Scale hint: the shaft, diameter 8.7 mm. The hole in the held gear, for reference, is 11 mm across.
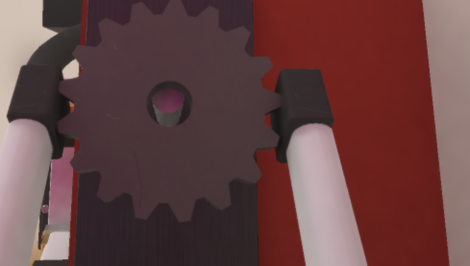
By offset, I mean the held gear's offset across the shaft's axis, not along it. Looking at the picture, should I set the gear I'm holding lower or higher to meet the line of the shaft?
higher

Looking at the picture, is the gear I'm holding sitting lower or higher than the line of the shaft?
lower

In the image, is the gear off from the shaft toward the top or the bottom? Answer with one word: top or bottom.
bottom

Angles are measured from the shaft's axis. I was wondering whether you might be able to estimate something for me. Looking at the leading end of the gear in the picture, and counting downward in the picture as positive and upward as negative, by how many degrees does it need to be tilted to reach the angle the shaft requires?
-3°

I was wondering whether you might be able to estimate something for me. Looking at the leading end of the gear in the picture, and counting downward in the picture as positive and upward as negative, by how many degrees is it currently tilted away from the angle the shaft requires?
+3°

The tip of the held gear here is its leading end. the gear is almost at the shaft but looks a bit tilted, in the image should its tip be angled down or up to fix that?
its tip should be angled up.
